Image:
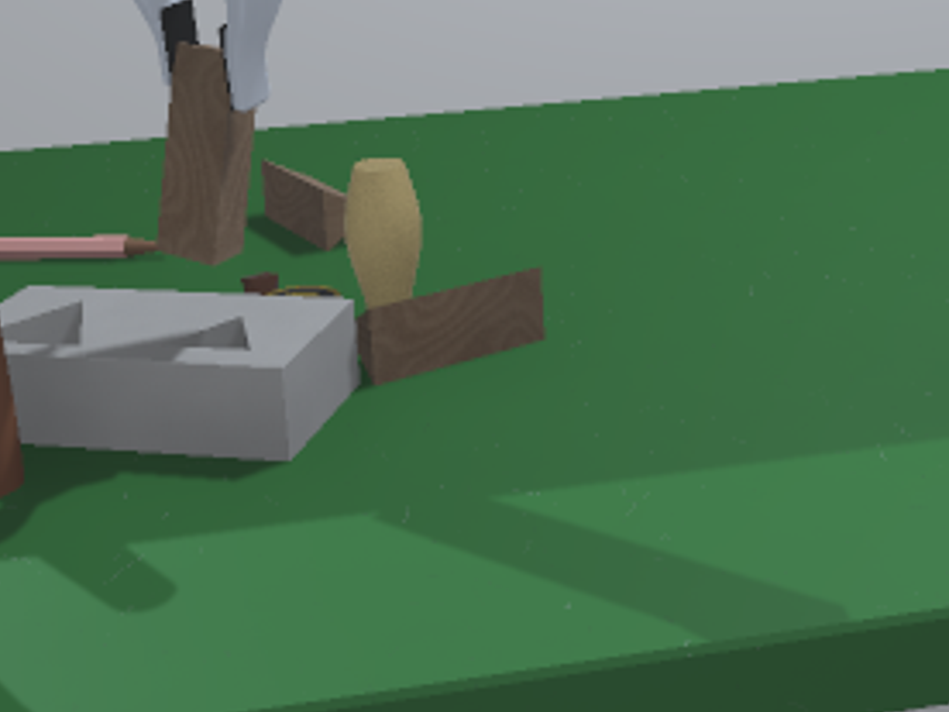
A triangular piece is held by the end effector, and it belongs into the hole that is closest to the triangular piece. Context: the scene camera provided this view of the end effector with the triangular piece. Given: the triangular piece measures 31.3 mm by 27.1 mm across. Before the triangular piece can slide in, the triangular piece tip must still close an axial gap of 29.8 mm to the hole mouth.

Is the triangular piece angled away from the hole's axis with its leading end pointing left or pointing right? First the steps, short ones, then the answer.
Leading end at [204, 256]
50 mm back along its center line: [216, 117]
If it were straight, that would be at [191, 121]
The difference has a component of 25.8 px right
At about 2.89 px/mm, that's 25.8 / 2.89 = 8.9 mm
Its upper end leans asin(8.9 / 50) = 10° that way, so its leading end points left
Answer: Left
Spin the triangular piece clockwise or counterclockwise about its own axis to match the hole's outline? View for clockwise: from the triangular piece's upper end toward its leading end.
Counterclockwise
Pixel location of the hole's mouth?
[217, 336]
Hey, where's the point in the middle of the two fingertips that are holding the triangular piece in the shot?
[217, 94]
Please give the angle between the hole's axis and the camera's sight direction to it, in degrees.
69
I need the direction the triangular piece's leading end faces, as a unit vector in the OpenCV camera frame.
[-0.10, 1.00, 0.02]
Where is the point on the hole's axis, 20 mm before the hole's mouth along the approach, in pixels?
[212, 284]
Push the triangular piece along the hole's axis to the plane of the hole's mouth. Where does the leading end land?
[211, 334]
